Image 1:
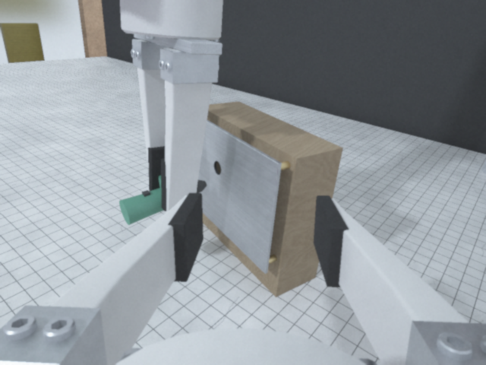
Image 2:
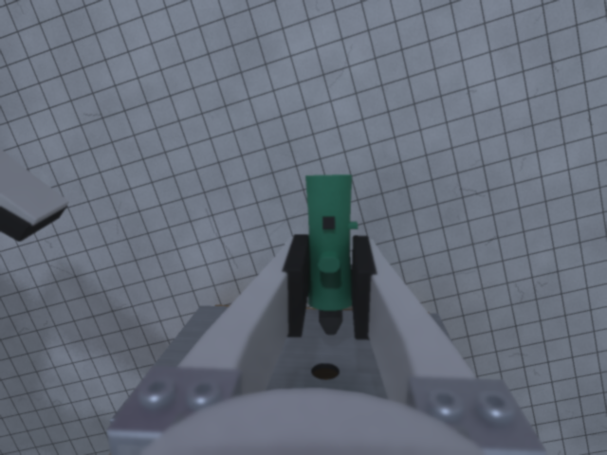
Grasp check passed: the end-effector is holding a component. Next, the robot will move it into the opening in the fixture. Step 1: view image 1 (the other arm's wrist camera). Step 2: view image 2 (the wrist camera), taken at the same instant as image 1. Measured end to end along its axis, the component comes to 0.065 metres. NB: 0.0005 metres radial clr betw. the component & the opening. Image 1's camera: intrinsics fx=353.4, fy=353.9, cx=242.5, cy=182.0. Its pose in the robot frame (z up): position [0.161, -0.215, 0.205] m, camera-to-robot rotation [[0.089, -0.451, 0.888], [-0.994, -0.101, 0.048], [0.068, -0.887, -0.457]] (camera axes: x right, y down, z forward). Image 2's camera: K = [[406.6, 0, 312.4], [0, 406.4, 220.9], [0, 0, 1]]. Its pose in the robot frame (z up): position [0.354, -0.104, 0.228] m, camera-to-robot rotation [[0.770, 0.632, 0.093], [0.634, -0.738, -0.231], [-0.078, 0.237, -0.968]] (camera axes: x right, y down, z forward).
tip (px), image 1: [205, 183]
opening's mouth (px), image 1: [217, 167]
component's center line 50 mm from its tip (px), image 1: [144, 205]
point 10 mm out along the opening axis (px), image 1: [206, 170]
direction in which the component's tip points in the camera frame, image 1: [0.81, -0.31, 0.50]
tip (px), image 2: [330, 332]
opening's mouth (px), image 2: [325, 371]
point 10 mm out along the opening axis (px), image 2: [325, 348]
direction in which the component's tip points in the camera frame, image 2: [0.02, 0.99, 0.14]
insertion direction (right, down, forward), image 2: [0.00, 0.97, 0.24]
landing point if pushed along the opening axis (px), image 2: [330, 353]
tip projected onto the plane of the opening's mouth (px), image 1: [215, 181]
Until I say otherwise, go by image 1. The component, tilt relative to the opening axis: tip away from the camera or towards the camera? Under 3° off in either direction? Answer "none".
none
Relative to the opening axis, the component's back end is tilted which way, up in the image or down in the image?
down
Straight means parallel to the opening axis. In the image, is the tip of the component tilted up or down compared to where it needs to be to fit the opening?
up
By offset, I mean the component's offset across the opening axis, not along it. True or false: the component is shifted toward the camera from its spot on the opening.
False
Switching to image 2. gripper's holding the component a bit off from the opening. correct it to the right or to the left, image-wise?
to the left
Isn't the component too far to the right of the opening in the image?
Yes
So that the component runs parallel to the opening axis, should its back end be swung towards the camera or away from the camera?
towards
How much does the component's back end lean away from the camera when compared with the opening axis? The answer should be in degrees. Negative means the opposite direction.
6
